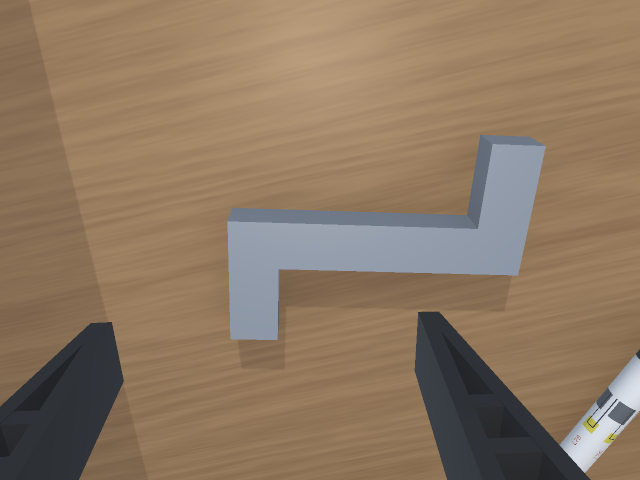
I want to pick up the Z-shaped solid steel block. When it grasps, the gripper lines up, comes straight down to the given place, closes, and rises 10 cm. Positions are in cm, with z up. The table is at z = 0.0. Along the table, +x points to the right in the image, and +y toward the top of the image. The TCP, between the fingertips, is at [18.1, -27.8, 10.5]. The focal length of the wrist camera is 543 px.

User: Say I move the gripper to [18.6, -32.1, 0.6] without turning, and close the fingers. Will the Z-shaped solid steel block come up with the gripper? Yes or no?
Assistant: Yes

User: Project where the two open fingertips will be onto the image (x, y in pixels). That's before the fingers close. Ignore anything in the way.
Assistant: [215, 297] and [373, 292]
